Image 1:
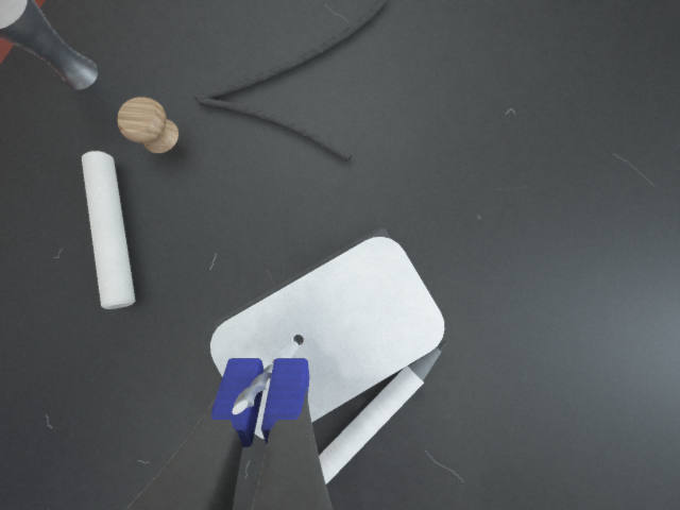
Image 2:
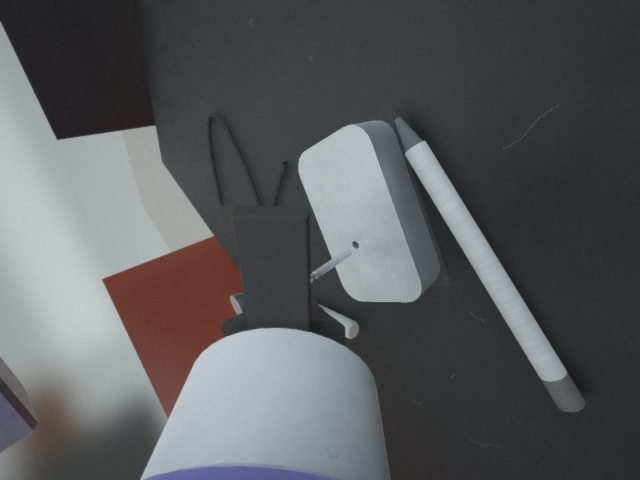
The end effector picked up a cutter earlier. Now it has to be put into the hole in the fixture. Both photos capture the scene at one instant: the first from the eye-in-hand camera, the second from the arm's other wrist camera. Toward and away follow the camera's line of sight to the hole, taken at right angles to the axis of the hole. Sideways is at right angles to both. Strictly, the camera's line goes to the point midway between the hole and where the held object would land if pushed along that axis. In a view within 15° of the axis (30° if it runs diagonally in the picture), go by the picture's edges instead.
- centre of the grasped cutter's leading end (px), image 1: (293, 346)
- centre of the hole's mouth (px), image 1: (298, 340)
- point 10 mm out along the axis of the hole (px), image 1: (294, 345)
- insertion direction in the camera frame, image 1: [0.00, 0.07, 1.00]
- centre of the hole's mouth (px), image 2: (355, 245)
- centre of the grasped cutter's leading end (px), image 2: (349, 252)
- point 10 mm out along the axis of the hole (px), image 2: (343, 252)
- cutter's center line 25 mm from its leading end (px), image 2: (316, 273)
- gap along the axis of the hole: 7 mm
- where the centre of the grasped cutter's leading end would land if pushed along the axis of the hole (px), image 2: (356, 247)
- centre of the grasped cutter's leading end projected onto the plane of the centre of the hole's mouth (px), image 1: (295, 342)
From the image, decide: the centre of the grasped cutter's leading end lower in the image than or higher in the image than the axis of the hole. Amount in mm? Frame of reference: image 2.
lower, 1 mm
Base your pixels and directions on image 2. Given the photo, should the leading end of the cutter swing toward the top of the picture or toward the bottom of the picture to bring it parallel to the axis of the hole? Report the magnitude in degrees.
down, 2 degrees
